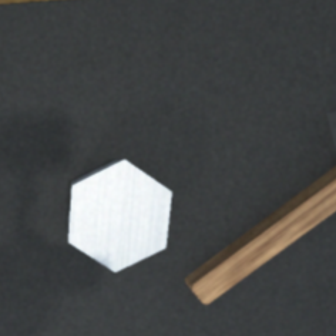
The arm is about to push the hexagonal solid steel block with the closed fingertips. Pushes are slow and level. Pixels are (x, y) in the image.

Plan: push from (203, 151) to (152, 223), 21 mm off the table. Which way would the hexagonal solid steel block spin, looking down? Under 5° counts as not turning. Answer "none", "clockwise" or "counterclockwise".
clockwise
